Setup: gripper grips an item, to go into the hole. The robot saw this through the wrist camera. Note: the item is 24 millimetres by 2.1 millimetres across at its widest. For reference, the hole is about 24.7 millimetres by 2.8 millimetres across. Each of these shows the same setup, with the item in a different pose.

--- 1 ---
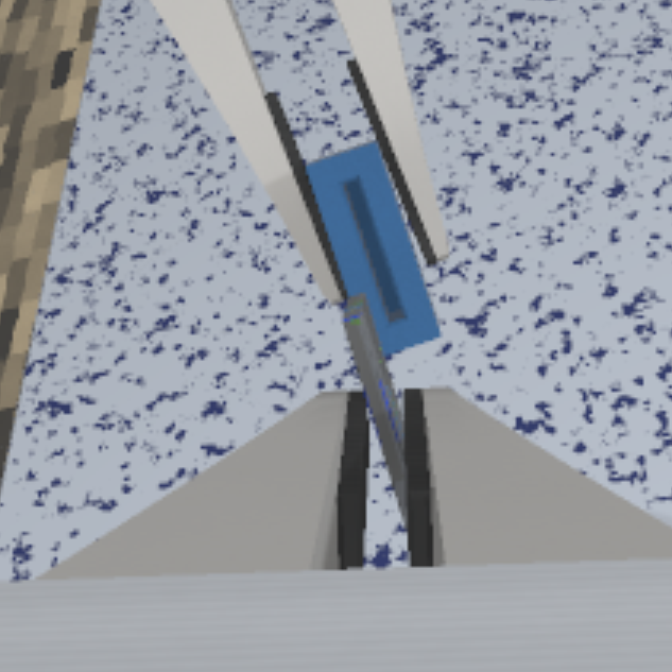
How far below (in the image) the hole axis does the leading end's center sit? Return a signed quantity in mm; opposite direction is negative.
11
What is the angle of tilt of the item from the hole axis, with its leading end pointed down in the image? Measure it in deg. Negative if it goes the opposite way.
3
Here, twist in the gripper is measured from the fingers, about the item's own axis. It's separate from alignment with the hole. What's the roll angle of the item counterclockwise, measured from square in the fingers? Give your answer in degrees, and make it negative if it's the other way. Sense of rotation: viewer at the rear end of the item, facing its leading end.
16
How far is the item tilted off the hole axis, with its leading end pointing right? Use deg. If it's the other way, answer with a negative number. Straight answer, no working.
0
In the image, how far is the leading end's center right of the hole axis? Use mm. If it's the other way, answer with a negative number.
2
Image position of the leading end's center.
[385, 386]
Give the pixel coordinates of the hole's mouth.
[373, 251]

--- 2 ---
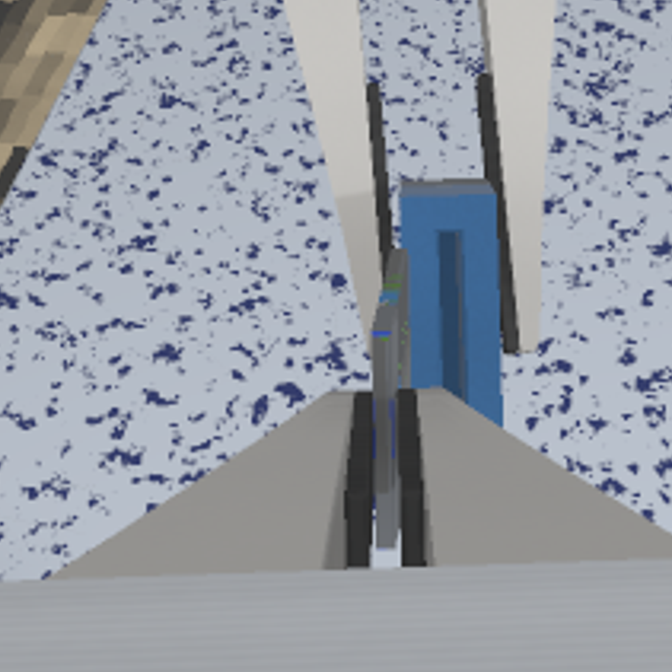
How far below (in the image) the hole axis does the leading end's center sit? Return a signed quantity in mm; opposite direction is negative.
0
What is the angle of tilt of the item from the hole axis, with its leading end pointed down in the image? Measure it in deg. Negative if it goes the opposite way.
-9
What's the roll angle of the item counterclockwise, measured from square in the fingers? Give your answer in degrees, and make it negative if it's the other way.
0
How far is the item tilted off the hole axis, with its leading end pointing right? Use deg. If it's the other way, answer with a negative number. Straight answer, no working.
4
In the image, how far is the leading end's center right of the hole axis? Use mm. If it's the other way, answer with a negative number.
-6
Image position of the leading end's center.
[402, 340]
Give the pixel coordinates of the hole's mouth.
[451, 328]

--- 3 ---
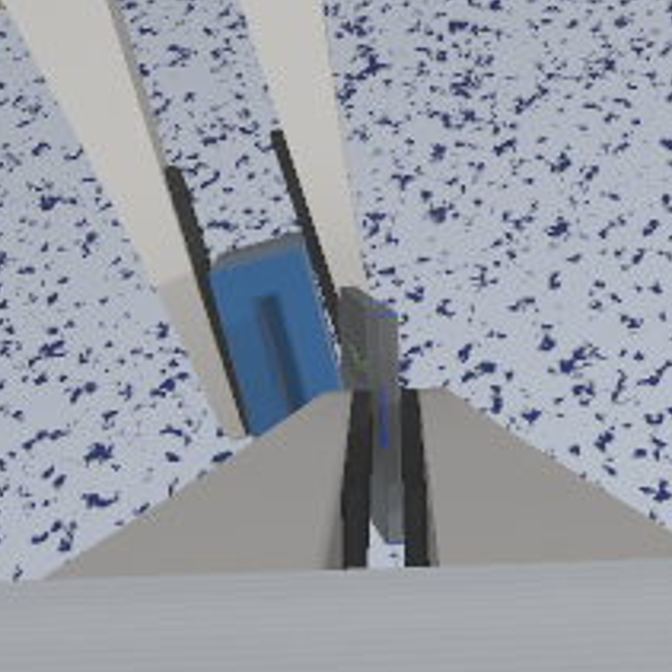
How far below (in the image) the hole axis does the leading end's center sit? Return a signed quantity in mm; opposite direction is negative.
-3
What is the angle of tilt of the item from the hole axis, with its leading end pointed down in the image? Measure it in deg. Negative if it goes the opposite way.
2
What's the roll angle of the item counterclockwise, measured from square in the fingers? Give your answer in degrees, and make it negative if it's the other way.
0
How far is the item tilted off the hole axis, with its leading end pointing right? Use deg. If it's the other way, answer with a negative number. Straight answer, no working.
-7
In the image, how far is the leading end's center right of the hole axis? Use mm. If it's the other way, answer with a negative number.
8
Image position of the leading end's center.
[349, 382]
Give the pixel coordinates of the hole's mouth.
[290, 388]

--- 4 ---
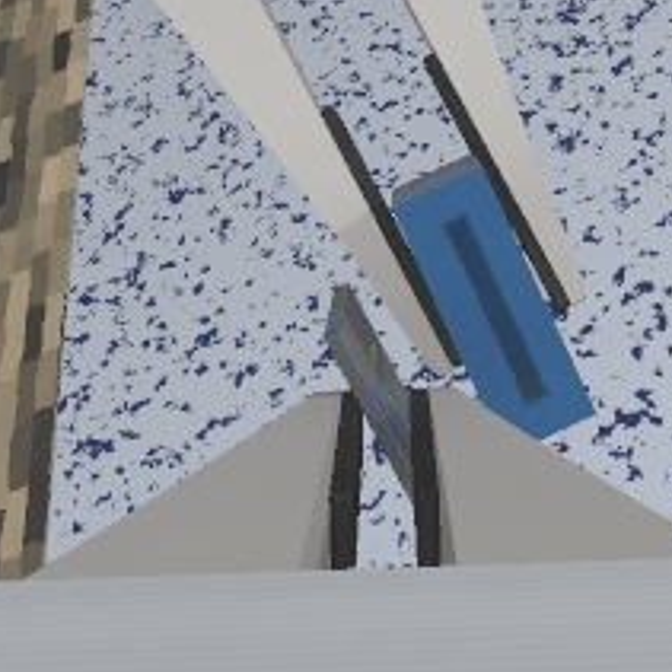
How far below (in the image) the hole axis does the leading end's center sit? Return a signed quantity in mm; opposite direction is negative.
7
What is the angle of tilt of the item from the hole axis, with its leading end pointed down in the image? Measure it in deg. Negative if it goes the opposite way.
0
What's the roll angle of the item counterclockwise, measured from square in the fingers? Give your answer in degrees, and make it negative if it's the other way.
26
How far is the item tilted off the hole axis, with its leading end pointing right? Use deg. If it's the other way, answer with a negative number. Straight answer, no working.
0
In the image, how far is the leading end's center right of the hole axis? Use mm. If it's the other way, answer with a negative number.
-14
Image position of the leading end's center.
[385, 369]
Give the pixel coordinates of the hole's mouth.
[494, 311]

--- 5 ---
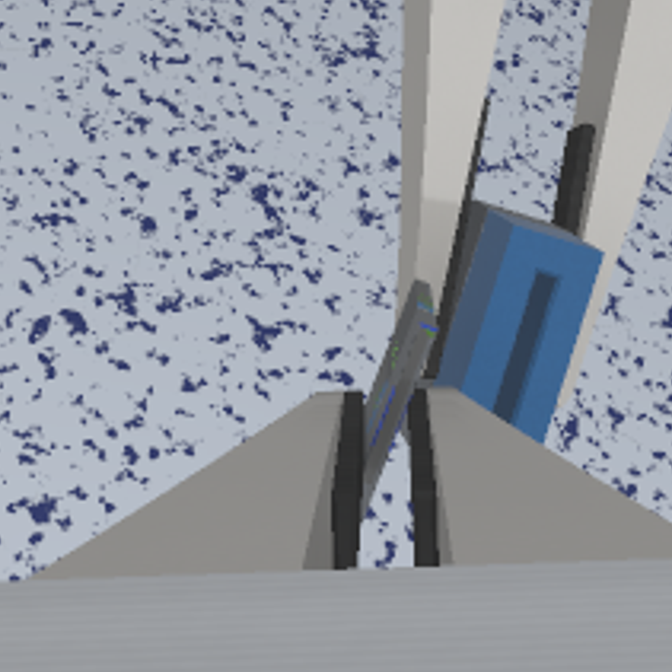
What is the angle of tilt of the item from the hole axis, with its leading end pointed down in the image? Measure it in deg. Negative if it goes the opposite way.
2
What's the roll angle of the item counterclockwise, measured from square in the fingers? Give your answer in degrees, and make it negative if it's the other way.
-23
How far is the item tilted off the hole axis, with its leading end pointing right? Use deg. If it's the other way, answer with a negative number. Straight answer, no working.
10
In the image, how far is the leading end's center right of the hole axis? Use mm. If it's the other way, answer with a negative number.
-17
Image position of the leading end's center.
[387, 369]
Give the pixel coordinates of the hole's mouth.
[518, 367]

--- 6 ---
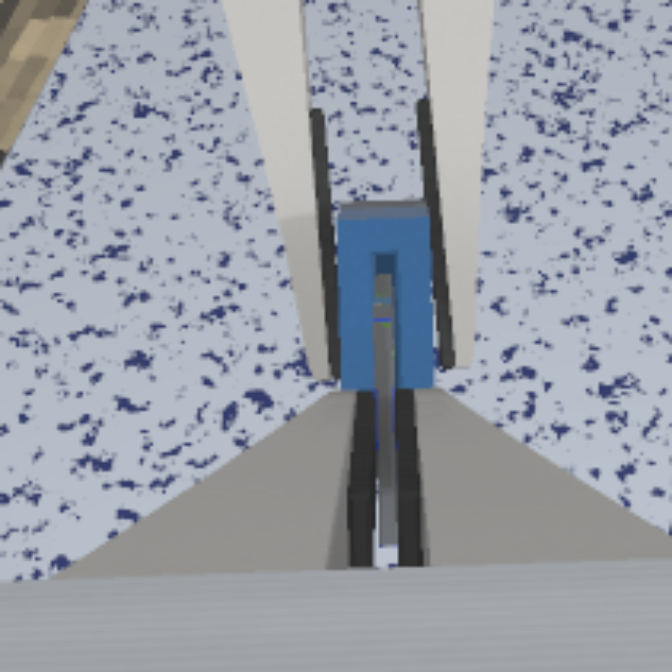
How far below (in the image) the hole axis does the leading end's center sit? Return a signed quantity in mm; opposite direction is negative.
0
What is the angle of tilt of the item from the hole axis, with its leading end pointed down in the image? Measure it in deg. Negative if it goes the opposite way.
0
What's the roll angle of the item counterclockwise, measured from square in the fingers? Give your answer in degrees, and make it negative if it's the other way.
0
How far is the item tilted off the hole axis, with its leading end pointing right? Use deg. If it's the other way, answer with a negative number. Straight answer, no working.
0
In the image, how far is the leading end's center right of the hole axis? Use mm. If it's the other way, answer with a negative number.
0
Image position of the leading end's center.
[386, 369]
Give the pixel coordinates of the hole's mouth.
[386, 345]

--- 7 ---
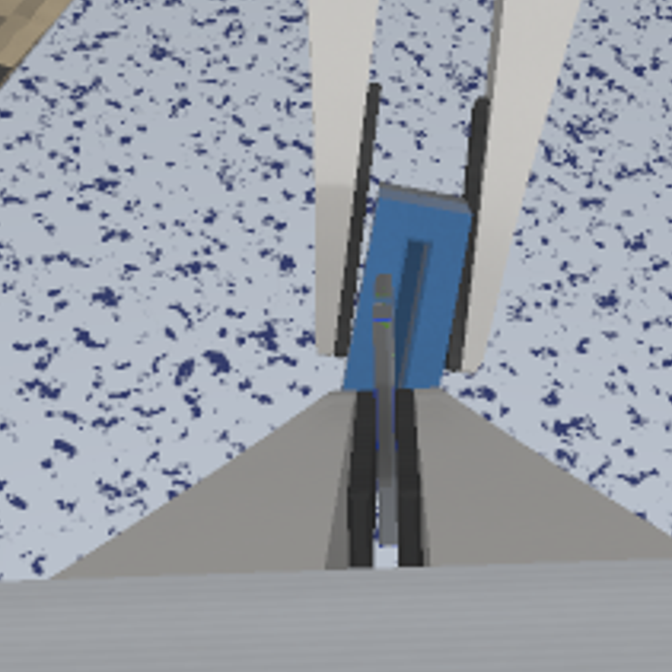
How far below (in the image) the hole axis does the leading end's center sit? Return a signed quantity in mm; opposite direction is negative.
2
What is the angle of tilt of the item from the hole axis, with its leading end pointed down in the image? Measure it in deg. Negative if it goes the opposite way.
0
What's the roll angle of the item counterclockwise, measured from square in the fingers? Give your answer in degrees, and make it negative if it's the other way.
0
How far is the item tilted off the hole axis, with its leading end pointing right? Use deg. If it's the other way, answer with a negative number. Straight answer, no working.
0
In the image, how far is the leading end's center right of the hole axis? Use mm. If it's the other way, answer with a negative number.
-2
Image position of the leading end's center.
[386, 369]
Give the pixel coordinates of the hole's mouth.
[401, 333]

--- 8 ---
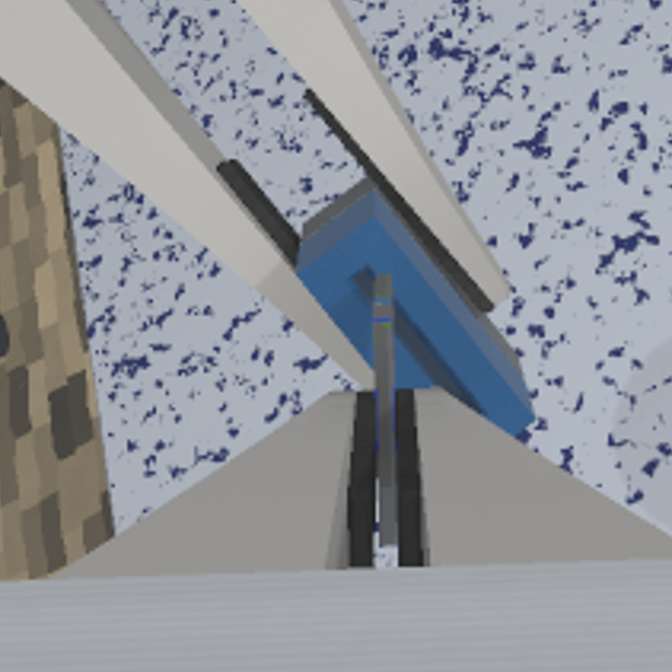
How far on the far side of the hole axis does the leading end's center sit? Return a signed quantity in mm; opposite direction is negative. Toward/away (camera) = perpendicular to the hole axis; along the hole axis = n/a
1
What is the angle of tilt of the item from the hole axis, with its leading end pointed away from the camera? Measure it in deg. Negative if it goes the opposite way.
9
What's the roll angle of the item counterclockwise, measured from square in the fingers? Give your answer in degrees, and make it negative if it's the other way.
0
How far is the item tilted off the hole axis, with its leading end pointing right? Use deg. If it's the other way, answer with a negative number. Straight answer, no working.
0
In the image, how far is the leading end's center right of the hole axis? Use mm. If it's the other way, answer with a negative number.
-4
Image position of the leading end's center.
[386, 369]
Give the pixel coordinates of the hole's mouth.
[417, 348]
